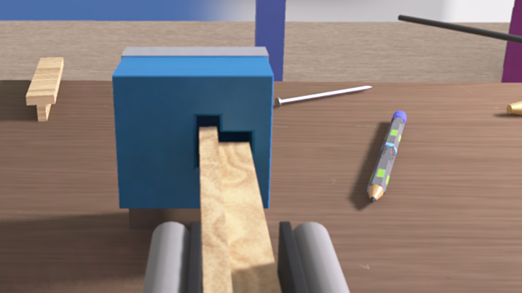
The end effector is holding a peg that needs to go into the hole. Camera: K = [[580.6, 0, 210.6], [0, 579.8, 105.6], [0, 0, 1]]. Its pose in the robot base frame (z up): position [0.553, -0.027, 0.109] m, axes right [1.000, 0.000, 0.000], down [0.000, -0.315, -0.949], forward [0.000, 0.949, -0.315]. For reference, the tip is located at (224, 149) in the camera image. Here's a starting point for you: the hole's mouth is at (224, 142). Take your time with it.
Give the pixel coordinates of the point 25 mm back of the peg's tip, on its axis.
(228, 189)
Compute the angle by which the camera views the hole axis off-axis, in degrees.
22.0
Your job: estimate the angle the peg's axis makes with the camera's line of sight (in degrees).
25.2
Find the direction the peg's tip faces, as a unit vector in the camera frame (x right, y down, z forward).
[-0.03, -0.35, 0.93]
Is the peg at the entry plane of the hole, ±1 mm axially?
Yes
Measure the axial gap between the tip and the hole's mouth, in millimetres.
0.5
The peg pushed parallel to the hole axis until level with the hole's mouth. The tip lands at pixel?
(224, 148)
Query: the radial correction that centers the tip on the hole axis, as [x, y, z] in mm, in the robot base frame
[0.0, 0.0, 2.0]
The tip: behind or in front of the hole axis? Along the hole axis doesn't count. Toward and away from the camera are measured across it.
Behind
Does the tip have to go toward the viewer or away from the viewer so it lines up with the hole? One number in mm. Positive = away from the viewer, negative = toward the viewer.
-2.0
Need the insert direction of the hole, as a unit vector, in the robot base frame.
[0.00, 1.00, 0.00]
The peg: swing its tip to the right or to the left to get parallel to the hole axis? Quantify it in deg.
1.5 degrees right
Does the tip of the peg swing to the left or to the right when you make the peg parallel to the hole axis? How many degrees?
1.5 degrees right
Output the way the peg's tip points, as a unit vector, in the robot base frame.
[-0.03, 1.00, 0.04]
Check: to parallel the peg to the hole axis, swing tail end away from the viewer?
No
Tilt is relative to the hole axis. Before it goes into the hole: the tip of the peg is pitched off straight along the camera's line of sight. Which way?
Toward the lens
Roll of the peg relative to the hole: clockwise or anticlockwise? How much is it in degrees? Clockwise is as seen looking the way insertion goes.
0.0 degrees
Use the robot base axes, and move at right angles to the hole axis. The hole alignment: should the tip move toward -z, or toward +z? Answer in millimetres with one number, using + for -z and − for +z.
-2.0
